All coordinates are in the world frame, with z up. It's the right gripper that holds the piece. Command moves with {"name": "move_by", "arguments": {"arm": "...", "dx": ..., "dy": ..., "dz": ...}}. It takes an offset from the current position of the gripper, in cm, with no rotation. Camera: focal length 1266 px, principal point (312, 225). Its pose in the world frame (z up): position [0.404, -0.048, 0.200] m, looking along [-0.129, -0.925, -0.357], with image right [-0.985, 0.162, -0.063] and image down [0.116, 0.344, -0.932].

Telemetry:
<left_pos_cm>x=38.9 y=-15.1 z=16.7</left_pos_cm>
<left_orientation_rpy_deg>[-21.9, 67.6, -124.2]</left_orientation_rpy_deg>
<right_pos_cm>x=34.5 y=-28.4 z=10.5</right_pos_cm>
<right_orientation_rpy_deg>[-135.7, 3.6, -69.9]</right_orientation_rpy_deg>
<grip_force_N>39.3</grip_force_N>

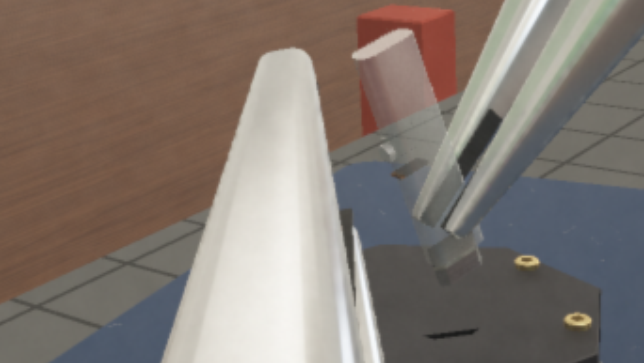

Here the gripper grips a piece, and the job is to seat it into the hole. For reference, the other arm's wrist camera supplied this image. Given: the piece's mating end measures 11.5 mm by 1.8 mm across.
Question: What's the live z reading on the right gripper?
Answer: 10.5 cm

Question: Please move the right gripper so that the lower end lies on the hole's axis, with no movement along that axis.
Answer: {"name": "move_by", "arguments": {"arm": "right", "dx": 0.3, "dy": 0.0, "dz": 0.0}}
